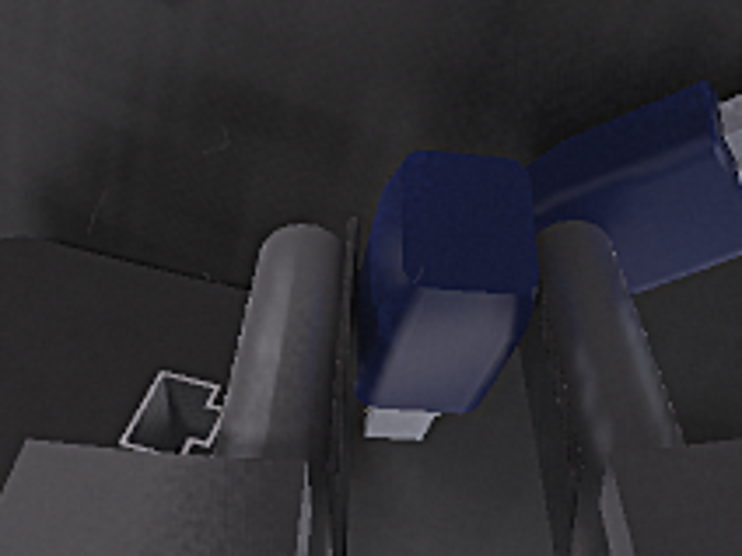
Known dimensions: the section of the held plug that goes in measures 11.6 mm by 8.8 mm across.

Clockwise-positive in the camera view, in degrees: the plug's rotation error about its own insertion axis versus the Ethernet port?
-14°
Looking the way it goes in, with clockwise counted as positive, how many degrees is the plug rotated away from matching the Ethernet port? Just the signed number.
-14
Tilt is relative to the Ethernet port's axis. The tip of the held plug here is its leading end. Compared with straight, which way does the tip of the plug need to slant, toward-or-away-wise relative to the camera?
Toward the camera
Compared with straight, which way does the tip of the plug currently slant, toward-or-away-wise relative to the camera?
Away from the camera
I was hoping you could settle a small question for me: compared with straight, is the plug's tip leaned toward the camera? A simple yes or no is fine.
No
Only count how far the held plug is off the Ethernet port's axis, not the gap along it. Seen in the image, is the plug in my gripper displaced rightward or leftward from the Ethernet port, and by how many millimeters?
Rightward, 26.7 mm
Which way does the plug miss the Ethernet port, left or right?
right
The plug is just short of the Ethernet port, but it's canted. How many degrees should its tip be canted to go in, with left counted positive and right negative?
-5°
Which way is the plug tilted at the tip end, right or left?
Left
